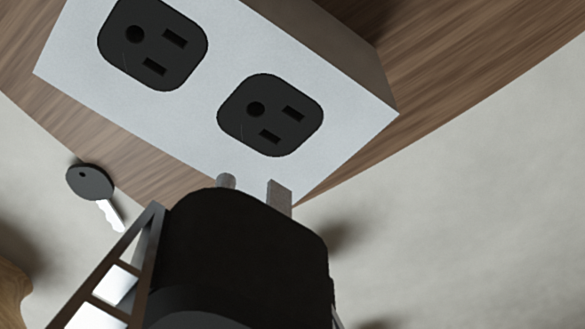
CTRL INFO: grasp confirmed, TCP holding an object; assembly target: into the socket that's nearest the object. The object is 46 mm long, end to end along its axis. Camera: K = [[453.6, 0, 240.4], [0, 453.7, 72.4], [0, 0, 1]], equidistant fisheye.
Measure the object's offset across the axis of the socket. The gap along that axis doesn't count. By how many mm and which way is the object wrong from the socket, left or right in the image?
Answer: 5.6 mm left

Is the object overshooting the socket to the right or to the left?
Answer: left

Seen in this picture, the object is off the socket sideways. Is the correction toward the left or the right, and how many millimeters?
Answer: Toward the right, 5.6 mm

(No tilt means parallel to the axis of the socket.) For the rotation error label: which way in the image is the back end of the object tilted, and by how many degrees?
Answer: Left, 2°

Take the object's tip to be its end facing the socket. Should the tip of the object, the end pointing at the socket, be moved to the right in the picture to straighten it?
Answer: No

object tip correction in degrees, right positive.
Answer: -2

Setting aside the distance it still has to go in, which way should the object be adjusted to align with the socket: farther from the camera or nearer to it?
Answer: Farther

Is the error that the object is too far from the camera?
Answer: No

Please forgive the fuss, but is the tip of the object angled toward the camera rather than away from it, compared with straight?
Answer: No
